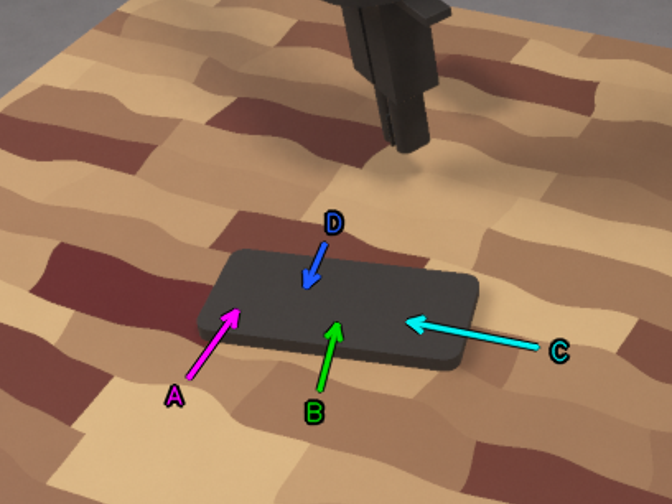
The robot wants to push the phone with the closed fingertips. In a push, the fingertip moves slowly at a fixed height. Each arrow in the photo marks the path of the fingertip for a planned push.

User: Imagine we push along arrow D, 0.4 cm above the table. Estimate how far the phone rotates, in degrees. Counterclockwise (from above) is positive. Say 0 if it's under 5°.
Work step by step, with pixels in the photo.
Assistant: The push goes from [324, 244] to [306, 286].
In the photo, it goes mostly down.
The center of mass is at [340, 307].
The push's line passes left of the center of mass.
Pushing down, left of the center of mass, turns it counterclockwise.
Answer: 21
